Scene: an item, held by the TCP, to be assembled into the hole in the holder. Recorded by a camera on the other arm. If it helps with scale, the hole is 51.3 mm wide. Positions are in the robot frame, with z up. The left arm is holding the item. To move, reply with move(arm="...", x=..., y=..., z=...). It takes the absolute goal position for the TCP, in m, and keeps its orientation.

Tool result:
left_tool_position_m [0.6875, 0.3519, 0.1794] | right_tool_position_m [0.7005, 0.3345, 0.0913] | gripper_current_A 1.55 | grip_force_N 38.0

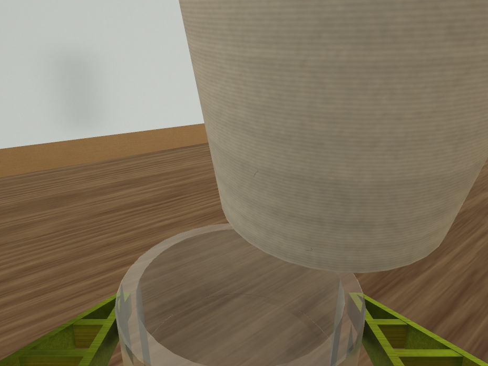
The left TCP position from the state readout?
[0.6875, 0.3519, 0.1794]
